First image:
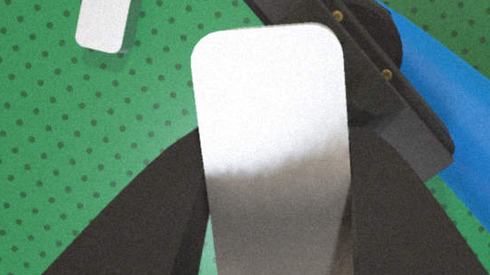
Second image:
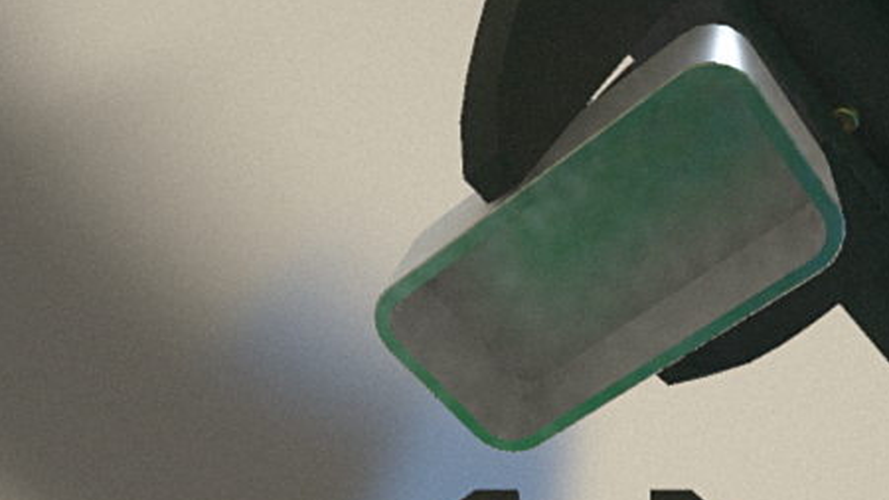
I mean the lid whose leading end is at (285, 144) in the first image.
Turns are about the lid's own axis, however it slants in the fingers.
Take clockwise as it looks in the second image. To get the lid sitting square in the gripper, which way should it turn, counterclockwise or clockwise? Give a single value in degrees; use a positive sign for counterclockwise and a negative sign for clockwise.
+4
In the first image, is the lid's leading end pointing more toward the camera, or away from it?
away
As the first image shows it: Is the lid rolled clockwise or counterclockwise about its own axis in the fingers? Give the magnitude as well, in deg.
counterclockwise, 4°
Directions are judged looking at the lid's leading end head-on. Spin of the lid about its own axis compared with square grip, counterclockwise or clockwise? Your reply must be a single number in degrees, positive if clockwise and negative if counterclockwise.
+4
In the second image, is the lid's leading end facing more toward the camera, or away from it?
toward
